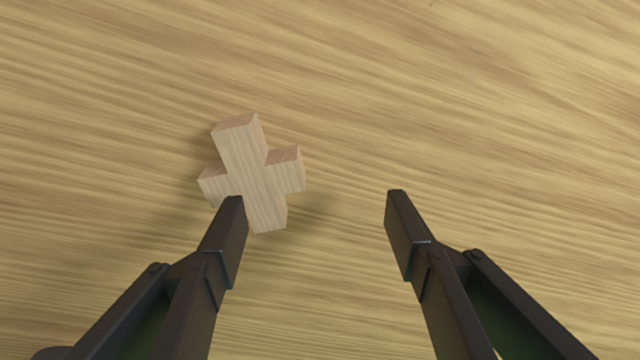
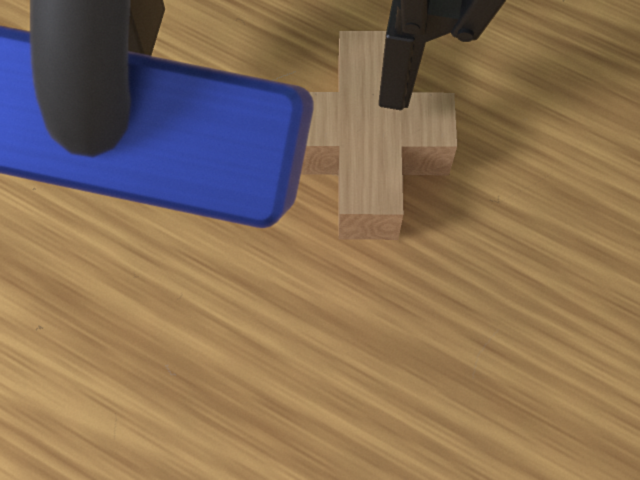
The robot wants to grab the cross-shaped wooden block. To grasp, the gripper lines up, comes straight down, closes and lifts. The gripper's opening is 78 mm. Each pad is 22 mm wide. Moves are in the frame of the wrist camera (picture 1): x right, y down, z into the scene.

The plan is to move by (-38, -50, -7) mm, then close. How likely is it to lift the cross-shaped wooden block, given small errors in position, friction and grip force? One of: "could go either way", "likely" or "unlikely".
likely
